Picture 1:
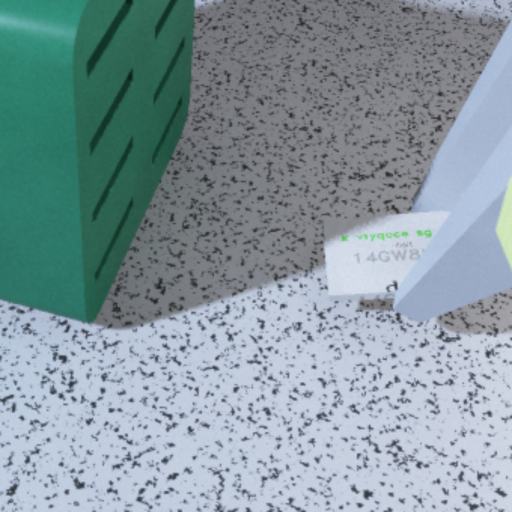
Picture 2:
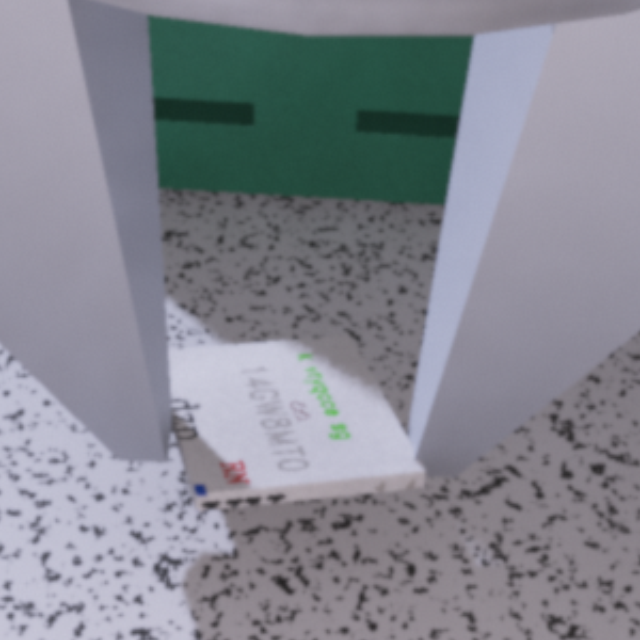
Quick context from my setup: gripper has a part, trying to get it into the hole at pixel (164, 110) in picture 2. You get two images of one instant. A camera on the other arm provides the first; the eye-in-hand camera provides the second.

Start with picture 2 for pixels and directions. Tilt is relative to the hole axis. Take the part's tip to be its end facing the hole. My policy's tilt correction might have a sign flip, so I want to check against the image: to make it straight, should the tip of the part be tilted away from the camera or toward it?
The tip should be tilted toward the camera.
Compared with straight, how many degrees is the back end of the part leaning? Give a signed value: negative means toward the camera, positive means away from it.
-13°
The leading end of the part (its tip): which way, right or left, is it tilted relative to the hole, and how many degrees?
Left, 12°
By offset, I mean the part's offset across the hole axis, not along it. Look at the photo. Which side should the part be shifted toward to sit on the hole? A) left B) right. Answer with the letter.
A
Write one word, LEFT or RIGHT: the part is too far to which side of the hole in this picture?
RIGHT
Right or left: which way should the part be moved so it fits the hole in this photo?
left
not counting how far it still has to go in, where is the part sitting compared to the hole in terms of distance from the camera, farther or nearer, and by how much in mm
farther, 5 mm
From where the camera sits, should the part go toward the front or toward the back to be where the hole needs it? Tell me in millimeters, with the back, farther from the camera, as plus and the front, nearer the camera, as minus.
-5 mm
